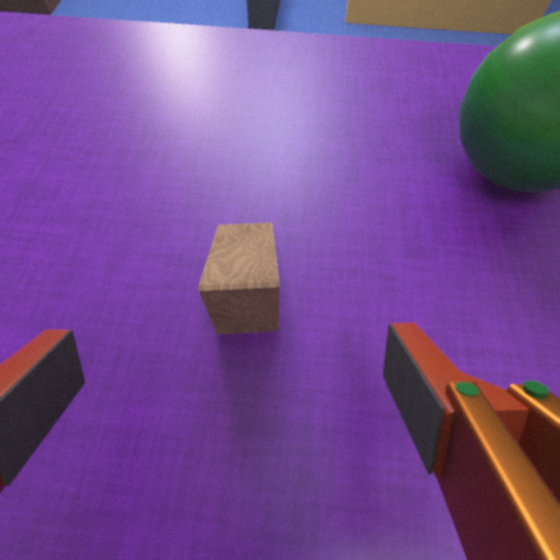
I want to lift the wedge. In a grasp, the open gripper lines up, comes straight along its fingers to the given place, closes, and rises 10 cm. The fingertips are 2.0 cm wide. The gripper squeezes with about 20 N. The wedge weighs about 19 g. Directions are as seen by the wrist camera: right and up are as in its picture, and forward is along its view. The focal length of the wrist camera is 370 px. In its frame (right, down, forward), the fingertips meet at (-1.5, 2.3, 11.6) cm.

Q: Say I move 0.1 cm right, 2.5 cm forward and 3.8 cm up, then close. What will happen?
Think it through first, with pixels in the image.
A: Open fingertips: (118, 243) and (370, 239)
Their height above the table: 3.0 cm
Way in: clear.
The fingers overlap it by 2.7 cm from their tips.
Width at the pads: 2.6 cm
Once gripped, the pads press on it head-on.
Weight: about 19 g
Center of mass: (244, 276)
The pads can hold that.
Answer: It's held firmly, and lifts cleanly.
